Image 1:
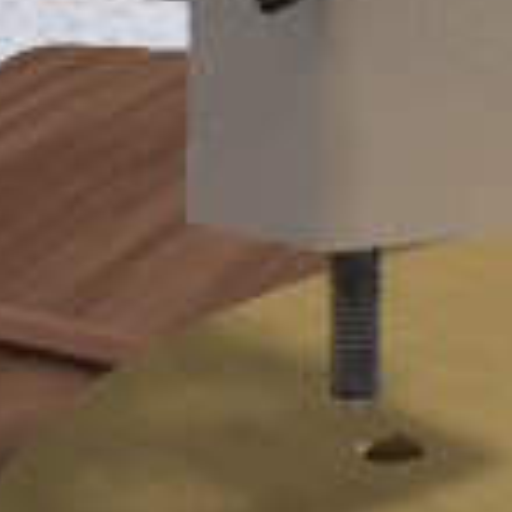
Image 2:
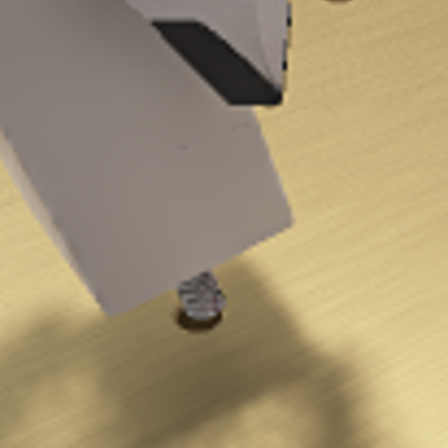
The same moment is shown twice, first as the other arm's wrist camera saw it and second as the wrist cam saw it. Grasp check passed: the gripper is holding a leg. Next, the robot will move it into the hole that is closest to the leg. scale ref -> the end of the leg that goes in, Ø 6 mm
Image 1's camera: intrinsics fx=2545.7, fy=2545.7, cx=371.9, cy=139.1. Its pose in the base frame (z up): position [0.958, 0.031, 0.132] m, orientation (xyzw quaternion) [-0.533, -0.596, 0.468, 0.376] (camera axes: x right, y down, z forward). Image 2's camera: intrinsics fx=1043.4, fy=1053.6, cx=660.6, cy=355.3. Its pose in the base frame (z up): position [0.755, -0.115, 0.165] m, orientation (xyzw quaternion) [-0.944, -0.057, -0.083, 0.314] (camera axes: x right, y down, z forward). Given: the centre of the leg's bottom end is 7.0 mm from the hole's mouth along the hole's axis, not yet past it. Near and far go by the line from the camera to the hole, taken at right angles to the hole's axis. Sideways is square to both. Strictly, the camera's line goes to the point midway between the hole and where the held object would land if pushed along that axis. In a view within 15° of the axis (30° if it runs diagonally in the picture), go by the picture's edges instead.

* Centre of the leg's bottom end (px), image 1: (355, 399)
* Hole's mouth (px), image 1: (393, 448)
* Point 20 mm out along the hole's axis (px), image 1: (384, 277)
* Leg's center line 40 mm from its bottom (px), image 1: (355, 33)
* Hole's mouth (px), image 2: (199, 313)
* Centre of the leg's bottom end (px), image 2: (206, 305)
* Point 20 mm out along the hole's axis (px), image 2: (178, 228)
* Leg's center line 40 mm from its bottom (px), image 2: (106, 93)
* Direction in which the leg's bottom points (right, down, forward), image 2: [-0.03, 0.62, 0.78]
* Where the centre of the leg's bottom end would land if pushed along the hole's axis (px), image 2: (212, 333)
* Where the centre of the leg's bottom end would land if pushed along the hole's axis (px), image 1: (358, 459)

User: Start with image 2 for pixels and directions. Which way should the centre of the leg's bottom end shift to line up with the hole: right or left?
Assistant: Left

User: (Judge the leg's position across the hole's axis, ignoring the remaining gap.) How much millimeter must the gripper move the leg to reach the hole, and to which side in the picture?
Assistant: 1.2 mm to the left

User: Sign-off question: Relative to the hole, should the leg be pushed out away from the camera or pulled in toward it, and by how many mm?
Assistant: Out away from the camera, 4.5 mm

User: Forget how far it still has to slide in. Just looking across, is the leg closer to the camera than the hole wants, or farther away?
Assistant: closer

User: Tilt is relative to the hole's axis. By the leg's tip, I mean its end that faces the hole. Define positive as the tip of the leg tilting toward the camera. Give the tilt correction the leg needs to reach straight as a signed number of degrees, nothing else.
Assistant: -6

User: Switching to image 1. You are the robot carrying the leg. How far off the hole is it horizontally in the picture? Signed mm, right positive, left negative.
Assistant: -3.9 mm

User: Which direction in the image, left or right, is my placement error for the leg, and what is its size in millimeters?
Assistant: Left, 3.9 mm
